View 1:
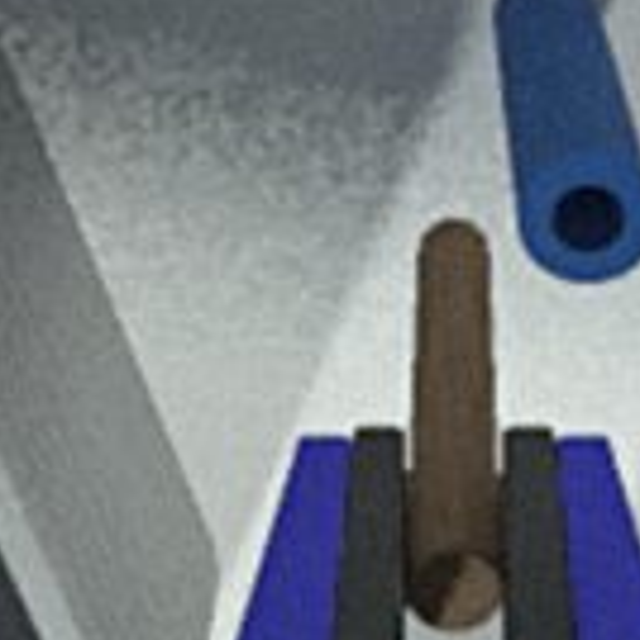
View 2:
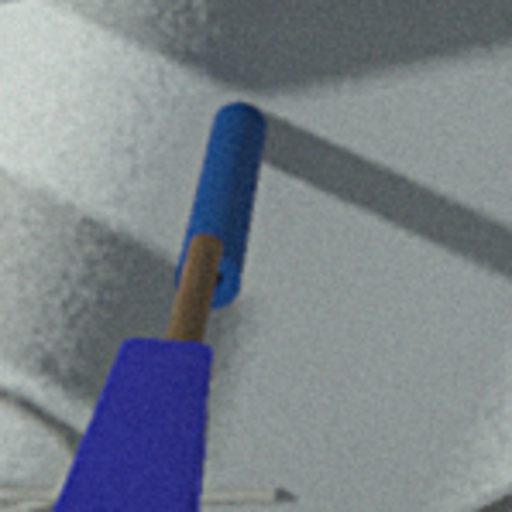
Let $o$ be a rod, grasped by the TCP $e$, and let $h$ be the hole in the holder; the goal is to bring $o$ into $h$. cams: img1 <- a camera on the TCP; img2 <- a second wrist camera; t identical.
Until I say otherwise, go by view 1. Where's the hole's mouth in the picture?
(588, 218)
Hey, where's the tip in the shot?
(453, 250)
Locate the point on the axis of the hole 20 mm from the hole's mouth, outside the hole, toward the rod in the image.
(619, 368)
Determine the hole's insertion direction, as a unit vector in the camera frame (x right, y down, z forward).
[-0.02, -0.27, 0.96]
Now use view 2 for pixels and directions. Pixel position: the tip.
(205, 247)
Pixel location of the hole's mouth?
(207, 282)
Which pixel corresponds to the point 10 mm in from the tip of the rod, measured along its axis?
(195, 292)
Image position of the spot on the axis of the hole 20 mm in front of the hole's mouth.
(187, 380)
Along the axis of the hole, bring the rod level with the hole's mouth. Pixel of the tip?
(209, 228)
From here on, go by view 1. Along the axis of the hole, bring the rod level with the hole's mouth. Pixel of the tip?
(452, 222)
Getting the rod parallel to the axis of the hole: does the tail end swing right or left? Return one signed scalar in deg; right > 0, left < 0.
1
